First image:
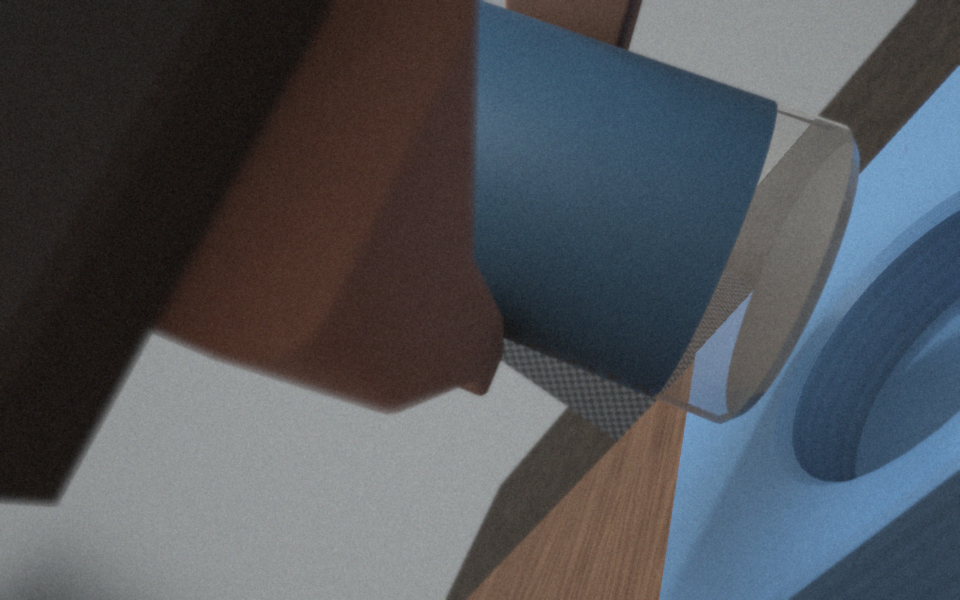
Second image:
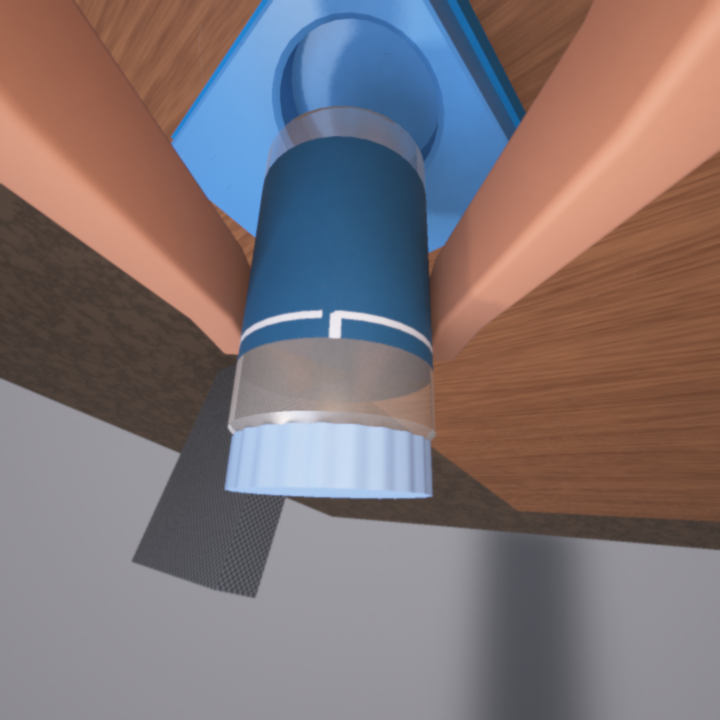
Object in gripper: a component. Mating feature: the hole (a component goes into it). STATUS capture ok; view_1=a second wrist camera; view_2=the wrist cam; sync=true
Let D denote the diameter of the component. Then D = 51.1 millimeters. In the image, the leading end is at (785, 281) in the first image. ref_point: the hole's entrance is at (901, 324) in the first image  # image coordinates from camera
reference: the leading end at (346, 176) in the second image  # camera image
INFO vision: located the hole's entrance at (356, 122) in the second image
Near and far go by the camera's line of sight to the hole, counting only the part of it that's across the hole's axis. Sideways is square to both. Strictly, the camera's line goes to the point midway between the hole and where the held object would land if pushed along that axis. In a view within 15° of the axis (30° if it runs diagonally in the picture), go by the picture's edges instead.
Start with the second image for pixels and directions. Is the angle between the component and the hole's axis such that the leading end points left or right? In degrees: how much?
13° left

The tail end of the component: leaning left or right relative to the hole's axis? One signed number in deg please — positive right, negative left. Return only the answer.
13

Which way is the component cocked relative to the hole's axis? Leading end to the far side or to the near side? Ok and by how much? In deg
6° to the near side

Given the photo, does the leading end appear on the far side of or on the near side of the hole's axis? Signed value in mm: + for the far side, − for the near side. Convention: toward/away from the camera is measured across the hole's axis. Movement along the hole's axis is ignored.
8.3

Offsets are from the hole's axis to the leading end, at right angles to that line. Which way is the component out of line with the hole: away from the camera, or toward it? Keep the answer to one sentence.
It is out of line away from the camera.
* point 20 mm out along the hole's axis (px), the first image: (791, 249)
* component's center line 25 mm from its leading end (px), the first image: (639, 227)
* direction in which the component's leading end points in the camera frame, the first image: [0.92, 0.37, -0.13]
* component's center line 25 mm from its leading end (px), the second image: (343, 238)
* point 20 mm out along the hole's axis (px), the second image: (342, 158)
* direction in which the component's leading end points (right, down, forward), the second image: [0.03, -0.93, 0.36]
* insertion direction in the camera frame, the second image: [0.21, -0.84, 0.50]
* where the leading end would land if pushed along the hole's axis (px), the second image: (356, 149)
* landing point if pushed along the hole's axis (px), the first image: (865, 336)
